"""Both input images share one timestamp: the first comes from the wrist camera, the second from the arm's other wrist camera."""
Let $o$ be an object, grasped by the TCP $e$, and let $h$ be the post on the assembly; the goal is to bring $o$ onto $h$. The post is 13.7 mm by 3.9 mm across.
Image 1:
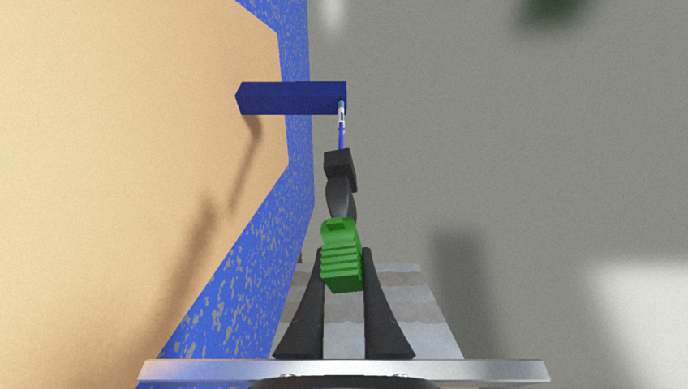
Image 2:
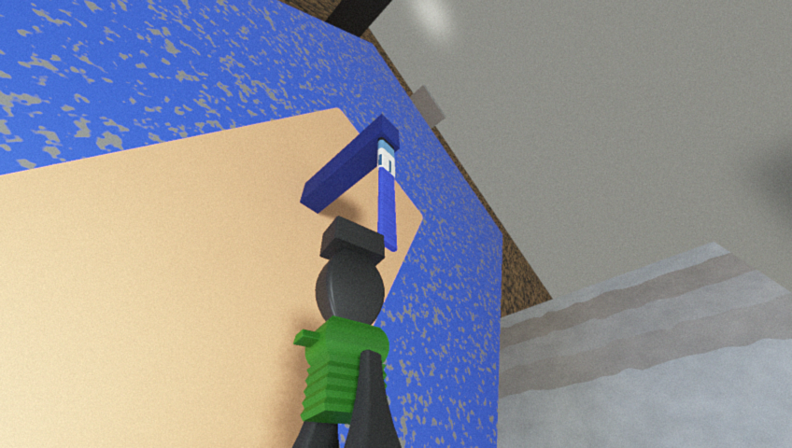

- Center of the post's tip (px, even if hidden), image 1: [340, 182]
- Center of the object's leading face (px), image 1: [340, 164]
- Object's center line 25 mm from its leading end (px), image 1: [341, 197]
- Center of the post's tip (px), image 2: [387, 245]
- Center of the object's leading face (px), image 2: [353, 234]
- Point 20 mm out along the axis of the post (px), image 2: [387, 277]
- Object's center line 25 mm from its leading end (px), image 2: [351, 280]
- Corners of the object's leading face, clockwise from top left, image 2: [337, 214], [385, 235], [367, 252], [321, 234]
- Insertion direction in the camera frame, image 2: [-0.03, -0.73, 0.69]
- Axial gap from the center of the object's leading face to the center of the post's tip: 7.2 mm
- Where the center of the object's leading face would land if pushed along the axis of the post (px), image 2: [354, 223]
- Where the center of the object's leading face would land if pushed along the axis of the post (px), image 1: [340, 157]

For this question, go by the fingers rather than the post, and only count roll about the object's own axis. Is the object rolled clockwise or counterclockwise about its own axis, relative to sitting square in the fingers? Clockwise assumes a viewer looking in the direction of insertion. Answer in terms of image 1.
Counterclockwise

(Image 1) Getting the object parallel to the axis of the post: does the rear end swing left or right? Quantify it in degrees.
1 degree left

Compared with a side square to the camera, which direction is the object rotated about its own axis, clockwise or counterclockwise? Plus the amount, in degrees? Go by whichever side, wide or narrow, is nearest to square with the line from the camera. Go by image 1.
11 degrees counterclockwise

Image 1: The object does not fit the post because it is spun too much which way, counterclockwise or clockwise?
counterclockwise

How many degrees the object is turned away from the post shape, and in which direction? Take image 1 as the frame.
12° counterclockwise

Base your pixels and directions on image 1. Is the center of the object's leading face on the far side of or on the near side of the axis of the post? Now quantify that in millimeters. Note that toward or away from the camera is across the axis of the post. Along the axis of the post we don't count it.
23.2 mm to the near side

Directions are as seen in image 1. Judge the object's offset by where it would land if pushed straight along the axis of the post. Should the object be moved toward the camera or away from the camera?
away from the camera
